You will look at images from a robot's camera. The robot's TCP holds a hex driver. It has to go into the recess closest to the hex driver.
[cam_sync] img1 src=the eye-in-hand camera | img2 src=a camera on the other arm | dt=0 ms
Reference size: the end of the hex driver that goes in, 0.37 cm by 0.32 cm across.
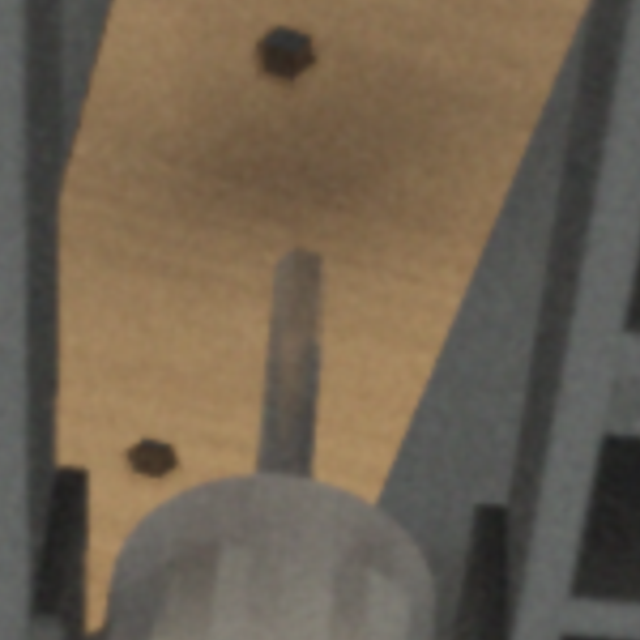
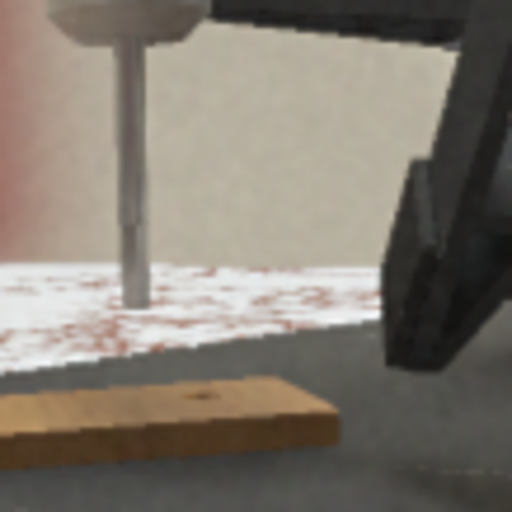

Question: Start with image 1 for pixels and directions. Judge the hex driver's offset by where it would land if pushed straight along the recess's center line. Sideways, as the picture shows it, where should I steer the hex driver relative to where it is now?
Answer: Further left
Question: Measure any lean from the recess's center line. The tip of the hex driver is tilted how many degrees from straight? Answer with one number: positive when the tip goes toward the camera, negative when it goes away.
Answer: -2°
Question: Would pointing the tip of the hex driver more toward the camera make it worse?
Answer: No
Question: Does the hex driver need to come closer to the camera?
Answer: Yes.
